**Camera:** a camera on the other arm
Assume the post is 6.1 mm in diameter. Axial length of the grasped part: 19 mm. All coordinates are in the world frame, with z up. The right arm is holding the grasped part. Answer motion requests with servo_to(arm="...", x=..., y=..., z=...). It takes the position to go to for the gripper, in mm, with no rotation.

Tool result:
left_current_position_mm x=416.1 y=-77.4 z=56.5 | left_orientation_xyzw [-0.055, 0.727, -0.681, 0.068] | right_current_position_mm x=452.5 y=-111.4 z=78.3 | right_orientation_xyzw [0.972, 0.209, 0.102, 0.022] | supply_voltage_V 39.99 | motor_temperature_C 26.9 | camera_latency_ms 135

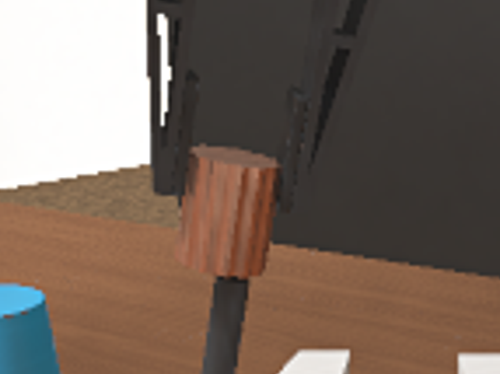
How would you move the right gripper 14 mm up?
servo_to(arm="right", x=452.5, y=-111.4, z=92.3)
